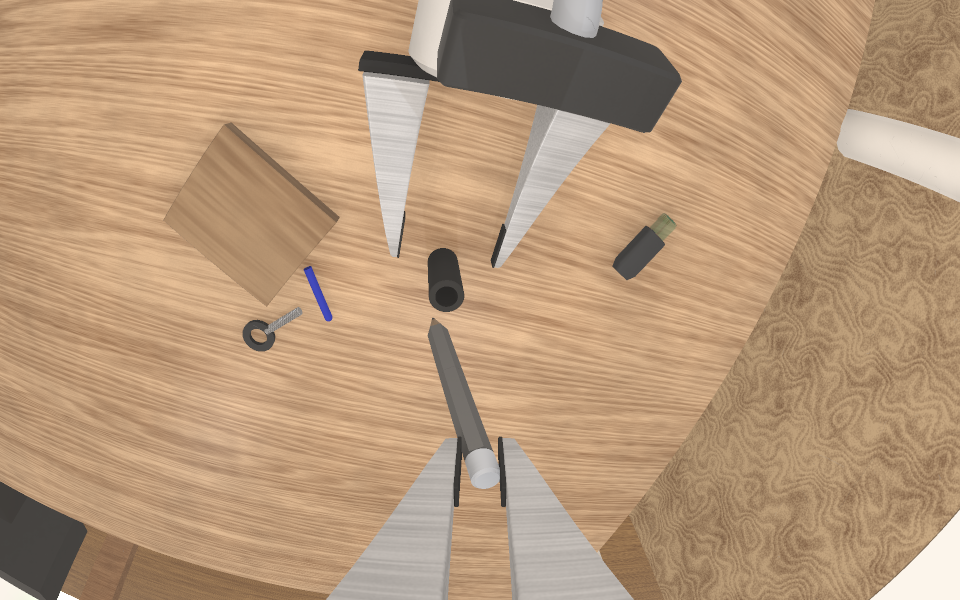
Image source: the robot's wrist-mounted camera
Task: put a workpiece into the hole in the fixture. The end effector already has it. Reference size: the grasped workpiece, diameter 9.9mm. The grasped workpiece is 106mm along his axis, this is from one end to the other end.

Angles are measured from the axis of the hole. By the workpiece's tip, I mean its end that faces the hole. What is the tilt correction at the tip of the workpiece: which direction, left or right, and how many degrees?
Right, 7.3°
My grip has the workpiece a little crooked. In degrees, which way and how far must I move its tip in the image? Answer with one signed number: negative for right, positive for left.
-7.3°
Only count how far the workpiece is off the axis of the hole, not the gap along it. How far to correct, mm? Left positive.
-8 mm
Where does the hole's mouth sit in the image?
(446, 296)
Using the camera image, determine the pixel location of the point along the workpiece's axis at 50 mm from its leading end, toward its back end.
(452, 377)
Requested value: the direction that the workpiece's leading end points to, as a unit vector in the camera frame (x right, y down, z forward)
[-0.24, -0.44, 0.86]
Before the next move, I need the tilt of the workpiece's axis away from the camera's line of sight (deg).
30.0°
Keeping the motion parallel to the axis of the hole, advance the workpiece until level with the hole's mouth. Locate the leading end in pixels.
(432, 297)
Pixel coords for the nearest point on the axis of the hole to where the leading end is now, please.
(449, 317)
